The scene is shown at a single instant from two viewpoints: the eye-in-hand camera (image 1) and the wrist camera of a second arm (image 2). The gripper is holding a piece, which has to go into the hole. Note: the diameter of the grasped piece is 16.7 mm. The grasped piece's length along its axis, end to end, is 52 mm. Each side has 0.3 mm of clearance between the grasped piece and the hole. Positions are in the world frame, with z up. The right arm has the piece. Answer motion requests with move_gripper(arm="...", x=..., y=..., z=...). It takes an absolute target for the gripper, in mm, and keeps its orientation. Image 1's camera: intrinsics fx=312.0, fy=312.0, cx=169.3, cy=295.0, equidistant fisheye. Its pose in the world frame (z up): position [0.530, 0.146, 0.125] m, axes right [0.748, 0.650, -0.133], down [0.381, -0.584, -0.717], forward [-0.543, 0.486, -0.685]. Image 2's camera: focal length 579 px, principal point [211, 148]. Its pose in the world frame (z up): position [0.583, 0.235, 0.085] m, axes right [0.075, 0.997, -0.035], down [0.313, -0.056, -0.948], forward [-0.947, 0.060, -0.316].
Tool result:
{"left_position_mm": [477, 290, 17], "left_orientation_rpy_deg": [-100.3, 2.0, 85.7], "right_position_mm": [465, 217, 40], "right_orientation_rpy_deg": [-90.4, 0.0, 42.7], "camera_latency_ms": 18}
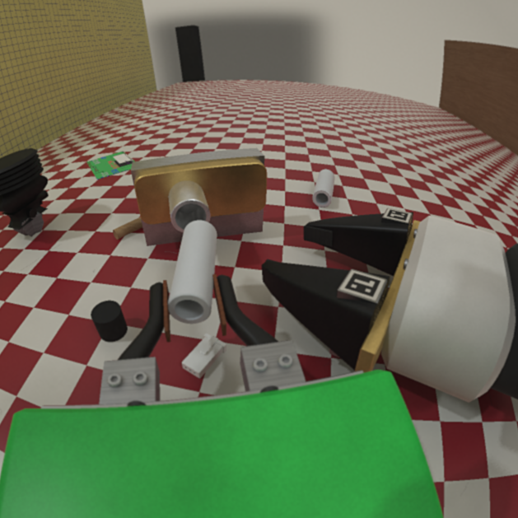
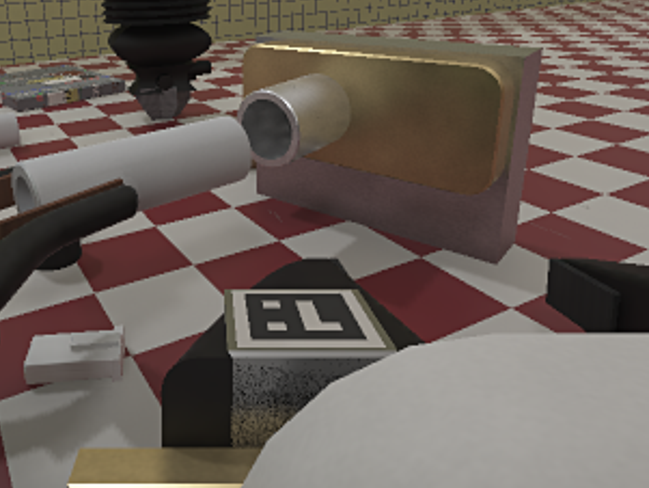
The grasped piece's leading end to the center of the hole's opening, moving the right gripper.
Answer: move_gripper(arm="right", x=450, y=229, z=40)

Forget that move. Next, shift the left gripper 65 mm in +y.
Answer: move_gripper(arm="left", x=477, y=355, z=17)
